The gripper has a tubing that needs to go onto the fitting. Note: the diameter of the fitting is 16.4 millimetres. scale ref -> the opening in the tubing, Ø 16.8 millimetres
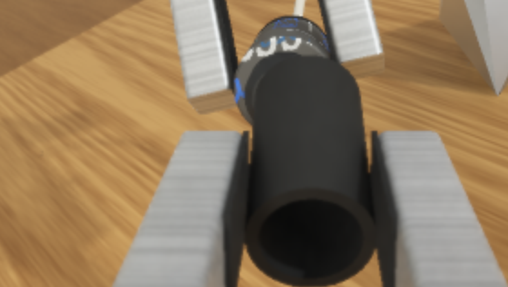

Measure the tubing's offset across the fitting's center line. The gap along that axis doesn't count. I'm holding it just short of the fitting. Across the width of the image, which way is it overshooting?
To the right.
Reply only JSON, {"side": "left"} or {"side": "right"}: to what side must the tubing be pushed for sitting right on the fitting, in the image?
{"side": "left"}
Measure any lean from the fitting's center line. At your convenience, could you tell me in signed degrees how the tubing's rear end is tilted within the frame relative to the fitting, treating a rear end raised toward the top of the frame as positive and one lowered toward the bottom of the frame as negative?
-23°
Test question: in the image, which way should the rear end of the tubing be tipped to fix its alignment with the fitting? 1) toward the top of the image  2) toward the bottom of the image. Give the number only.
1
